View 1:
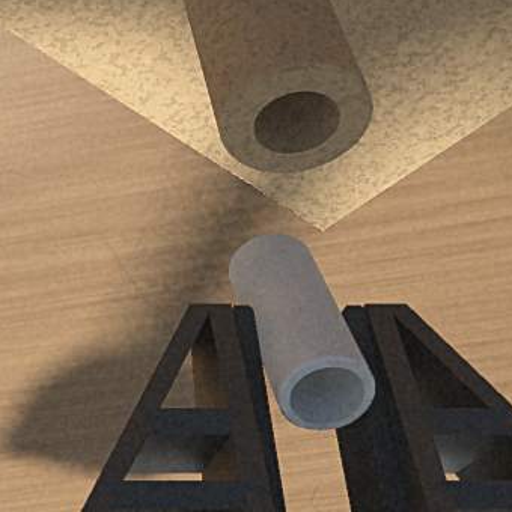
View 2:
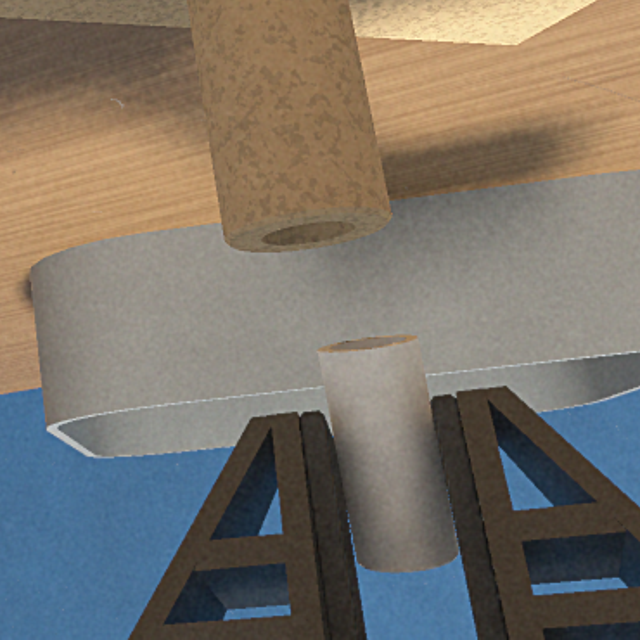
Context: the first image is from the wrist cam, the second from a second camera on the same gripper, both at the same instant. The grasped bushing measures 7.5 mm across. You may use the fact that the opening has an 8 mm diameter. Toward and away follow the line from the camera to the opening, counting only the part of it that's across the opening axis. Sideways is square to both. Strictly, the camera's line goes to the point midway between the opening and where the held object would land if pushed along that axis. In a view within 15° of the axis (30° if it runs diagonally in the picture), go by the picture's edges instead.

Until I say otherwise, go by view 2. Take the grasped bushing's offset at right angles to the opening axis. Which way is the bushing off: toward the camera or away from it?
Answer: Toward the camera, 7.9 mm.

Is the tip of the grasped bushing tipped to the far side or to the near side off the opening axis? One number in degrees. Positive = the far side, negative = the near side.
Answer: -14

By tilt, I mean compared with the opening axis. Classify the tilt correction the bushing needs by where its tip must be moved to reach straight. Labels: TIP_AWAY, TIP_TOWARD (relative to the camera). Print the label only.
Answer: TIP_AWAY
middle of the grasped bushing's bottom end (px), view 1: (270, 267)
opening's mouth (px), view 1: (296, 123)
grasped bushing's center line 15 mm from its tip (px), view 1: (322, 384)
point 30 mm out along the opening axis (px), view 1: (396, 405)
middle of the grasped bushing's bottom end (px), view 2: (367, 343)
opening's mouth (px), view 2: (307, 233)
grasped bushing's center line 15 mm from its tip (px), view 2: (404, 541)
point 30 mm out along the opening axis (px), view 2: (374, 606)
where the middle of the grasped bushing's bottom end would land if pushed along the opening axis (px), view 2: (341, 207)
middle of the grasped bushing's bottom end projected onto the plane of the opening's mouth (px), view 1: (245, 180)

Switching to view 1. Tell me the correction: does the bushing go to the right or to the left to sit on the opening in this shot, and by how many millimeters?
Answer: To the right, 6.1 millimeters

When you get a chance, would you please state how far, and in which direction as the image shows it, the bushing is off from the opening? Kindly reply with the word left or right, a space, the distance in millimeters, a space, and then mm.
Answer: left 6.1 mm
